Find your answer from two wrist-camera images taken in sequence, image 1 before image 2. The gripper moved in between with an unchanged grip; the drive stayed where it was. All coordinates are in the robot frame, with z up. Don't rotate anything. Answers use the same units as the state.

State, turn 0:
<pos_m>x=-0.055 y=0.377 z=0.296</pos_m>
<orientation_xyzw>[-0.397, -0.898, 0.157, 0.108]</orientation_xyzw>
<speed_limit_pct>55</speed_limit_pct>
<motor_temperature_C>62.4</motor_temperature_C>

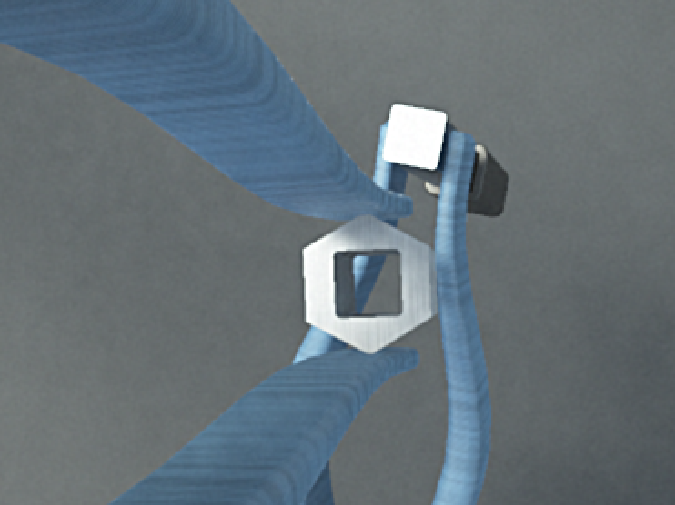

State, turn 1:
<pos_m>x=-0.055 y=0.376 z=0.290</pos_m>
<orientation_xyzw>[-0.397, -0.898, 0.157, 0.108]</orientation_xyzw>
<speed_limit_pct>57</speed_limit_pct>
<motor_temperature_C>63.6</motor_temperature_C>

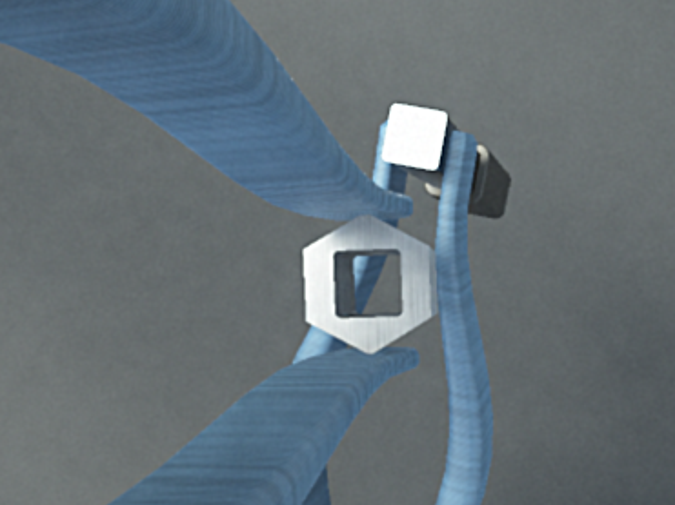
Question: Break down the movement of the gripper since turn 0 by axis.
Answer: x=0.000 y=-0.001 z=-0.006
